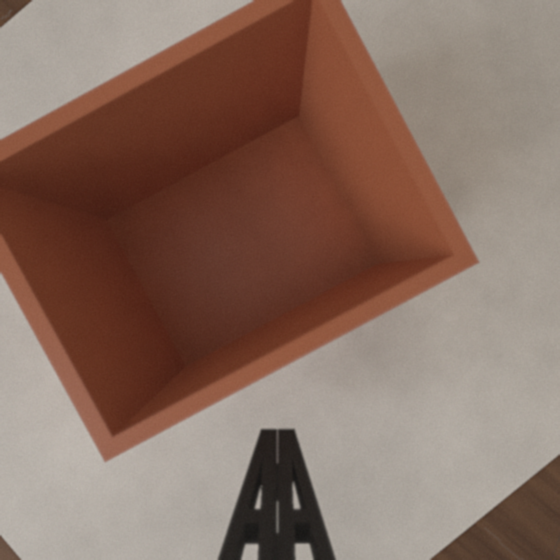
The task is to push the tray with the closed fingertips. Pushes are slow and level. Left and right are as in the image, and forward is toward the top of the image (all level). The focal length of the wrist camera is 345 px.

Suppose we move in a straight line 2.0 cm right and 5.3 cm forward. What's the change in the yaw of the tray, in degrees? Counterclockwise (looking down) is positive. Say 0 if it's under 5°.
17
